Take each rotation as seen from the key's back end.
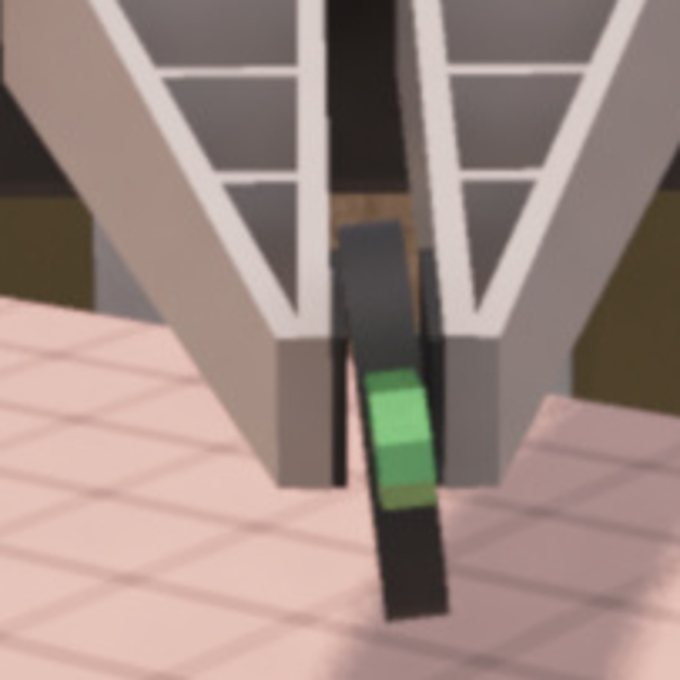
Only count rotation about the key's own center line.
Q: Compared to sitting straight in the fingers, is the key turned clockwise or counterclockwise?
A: clockwise
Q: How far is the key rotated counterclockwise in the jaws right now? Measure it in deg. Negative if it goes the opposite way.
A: -7
